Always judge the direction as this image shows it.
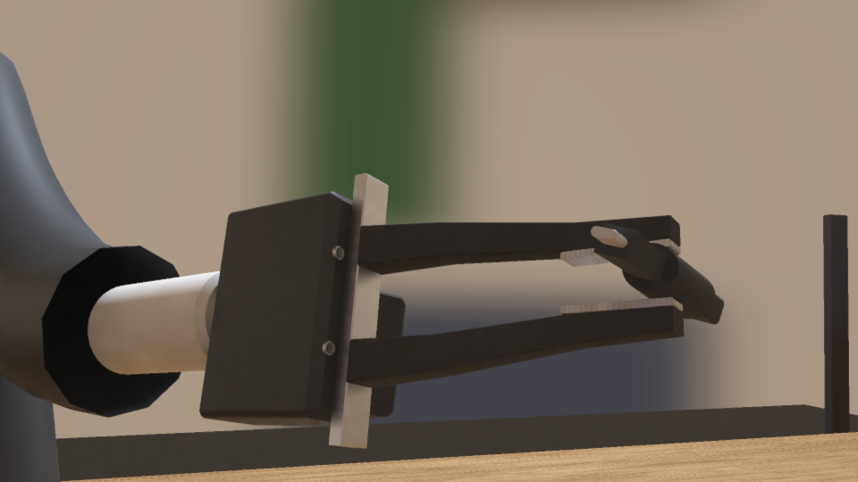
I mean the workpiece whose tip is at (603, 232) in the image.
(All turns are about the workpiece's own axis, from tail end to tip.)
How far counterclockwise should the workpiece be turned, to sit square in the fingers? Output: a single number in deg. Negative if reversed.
+19
